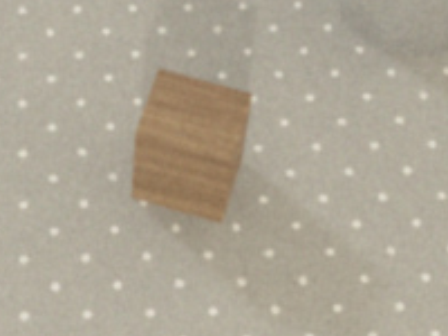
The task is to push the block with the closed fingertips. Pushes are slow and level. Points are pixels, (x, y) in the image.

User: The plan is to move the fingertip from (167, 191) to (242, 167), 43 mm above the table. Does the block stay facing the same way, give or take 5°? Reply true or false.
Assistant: false

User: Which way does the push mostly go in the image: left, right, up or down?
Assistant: right
